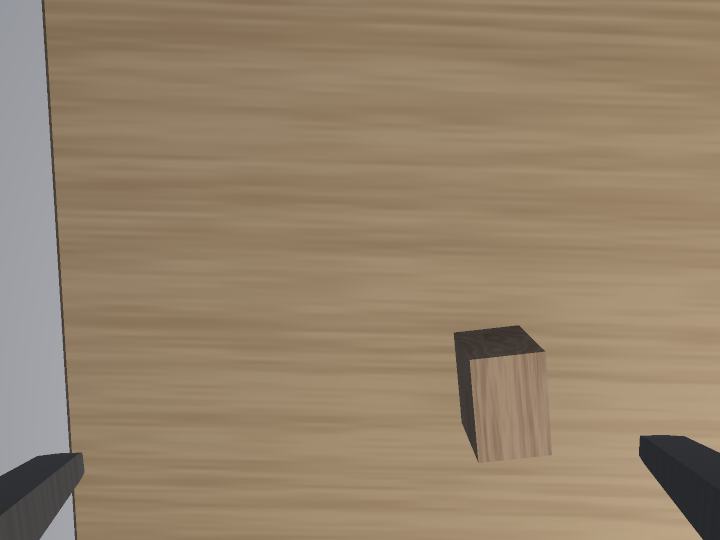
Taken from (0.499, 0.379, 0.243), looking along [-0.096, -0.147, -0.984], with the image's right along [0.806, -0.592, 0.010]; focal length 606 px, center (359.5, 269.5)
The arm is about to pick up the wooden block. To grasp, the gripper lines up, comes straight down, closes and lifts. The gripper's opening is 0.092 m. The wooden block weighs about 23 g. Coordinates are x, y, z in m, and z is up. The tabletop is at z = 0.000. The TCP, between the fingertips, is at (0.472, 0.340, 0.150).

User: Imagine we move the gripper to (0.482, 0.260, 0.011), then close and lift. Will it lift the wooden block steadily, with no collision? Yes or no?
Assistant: Yes

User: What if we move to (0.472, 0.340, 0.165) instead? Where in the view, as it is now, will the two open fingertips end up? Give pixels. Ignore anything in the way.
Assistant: (34, 516) and (690, 496)

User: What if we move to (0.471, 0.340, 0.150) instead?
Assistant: (78, 466) and (633, 449)

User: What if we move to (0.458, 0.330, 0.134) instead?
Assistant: (101, 500) and (569, 485)
